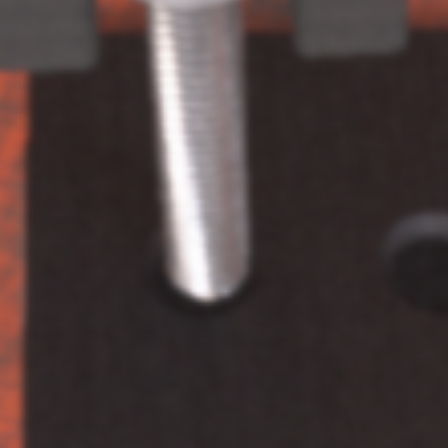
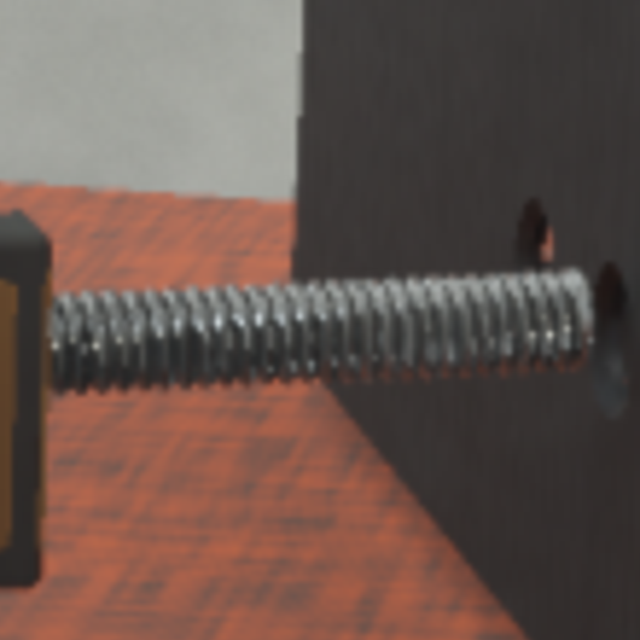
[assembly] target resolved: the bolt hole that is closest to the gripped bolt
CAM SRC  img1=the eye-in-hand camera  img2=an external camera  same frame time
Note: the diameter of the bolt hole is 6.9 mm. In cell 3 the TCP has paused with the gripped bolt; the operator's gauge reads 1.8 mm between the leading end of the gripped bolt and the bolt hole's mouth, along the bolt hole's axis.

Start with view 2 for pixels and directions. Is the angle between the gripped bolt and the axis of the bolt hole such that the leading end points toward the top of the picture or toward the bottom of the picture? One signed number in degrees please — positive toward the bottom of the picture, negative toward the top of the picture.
-1
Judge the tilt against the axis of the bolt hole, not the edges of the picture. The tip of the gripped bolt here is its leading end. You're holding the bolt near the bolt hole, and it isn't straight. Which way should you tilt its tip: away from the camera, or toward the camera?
toward
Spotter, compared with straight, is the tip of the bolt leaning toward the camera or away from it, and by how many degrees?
Away from the camera, 4°
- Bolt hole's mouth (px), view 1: (202, 266)
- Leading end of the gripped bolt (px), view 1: (207, 265)
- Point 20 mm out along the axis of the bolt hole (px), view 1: (213, 98)
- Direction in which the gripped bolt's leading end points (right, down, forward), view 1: [0.05, 0.60, 0.80]
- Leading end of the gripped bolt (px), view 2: (579, 320)
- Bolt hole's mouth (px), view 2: (610, 340)
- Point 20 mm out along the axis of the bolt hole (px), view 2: (269, 347)
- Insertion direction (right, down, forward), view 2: [0.94, 0.01, 0.34]
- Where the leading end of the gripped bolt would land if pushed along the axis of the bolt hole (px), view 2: (610, 319)
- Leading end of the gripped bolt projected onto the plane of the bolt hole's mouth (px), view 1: (206, 278)
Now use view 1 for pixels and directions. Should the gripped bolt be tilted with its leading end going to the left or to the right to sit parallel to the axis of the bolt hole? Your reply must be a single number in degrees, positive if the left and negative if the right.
4
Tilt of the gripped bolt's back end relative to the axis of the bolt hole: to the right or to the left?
Left
